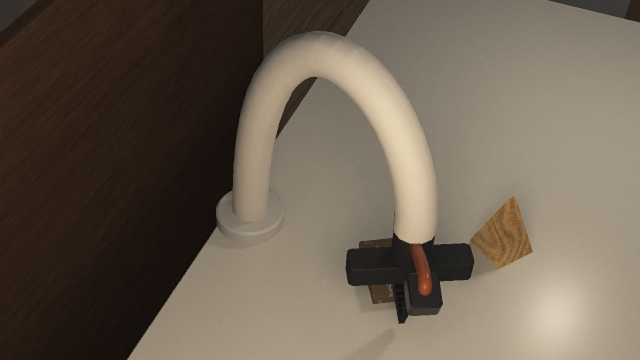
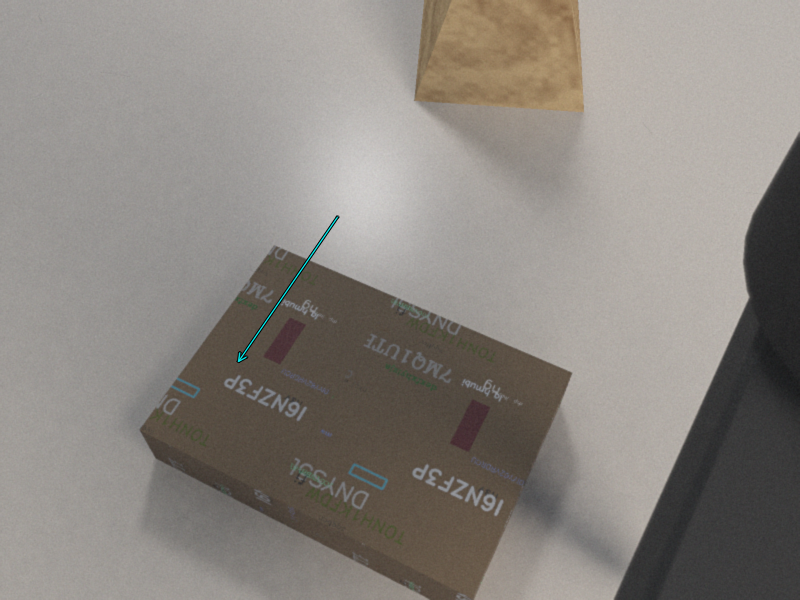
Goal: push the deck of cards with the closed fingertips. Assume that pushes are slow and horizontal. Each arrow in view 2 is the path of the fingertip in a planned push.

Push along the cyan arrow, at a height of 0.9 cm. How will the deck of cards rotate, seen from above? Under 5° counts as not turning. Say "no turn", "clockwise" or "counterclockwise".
counterclockwise
